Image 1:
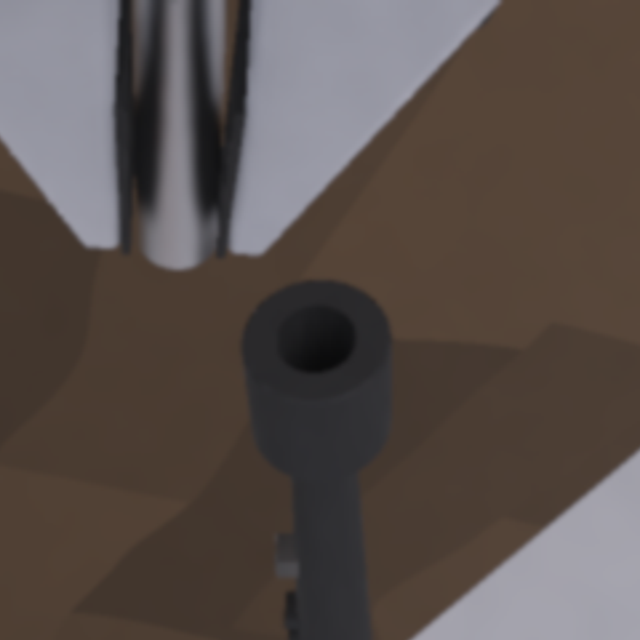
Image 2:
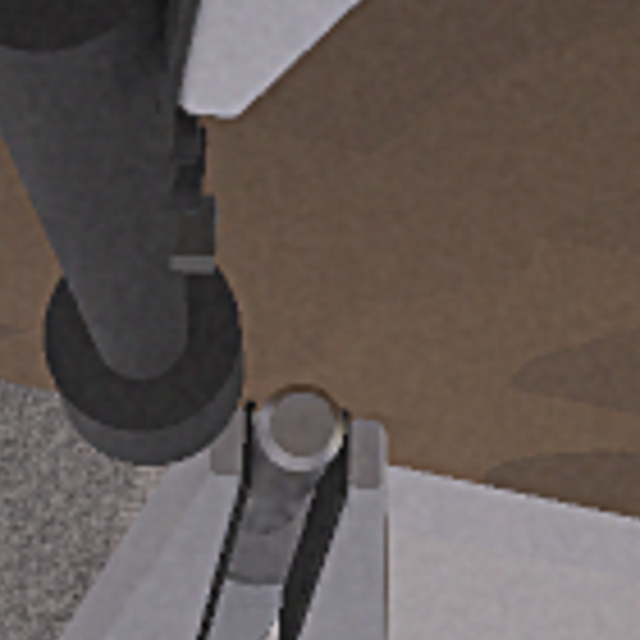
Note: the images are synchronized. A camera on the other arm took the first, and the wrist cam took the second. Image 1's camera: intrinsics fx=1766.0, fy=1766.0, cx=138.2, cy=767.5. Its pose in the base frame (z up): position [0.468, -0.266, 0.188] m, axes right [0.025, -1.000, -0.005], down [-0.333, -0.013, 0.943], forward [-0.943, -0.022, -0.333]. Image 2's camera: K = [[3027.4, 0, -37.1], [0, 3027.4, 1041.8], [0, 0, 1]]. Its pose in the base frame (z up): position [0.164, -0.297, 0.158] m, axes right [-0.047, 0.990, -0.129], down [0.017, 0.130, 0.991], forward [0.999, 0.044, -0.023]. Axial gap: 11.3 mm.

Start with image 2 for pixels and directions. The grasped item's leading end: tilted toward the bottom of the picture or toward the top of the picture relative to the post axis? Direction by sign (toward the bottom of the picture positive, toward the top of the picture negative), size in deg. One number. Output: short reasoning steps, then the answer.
Leading end at (151, 374)
50 mm back along its center line: (95, 142)
If it were straight, that would be at (215, 147)
The difference has a component of 6.8 px toward the top of the picture
At about 21.85 px/mm, that's 6.8 / 21.85 = 0.3 mm
Its tail end leans asin(0.3 / 50) = 0° that way
So: 0
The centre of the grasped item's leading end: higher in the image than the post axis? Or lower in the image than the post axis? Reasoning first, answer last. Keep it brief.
Leading end at (151, 374), post at (302, 425)
Gap along the axis ≈ 11.3 mm
Pushed straight on, it lands at (141, 410)
Its miss has a component of 14.8 px toward the top of the picture
Scale that way ≈ 15.16 px/mm
Offset = 14.8 / 15.16 = 1.0 mm
So: higher
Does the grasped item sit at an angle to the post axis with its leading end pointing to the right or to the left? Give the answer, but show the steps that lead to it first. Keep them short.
Leading end at (151, 374)
50 mm back along its center line: (95, 142)
If it were straight, that would be at (215, 147)
The difference has a component of 119.7 px to the left
At about 21.78 px/mm, that's 119.7 / 21.78 = 5.5 mm
Its tail end leans asin(5.5 / 50) = 6° that way, so its leading end points to the right
So: right
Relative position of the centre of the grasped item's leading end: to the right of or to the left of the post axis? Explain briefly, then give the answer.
Leading end at (151, 374), post at (302, 425)
Gap along the axis ≈ 11.3 mm
Pushed straight on, it lands at (141, 410)
Its miss has a component of 160.8 px to the left
Scale that way ≈ 15.13 px/mm
Offset = 160.8 / 15.13 = 10.6 mm
So: left
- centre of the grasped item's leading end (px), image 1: (315, 339)
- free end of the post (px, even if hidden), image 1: (177, 242)
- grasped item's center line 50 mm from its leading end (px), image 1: (334, 626)
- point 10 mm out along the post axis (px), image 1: (177, 325)
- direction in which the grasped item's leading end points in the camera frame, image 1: [-0.13, -0.37, -0.92]
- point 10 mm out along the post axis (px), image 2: (319, 394)
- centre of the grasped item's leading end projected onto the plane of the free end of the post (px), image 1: (327, 245)
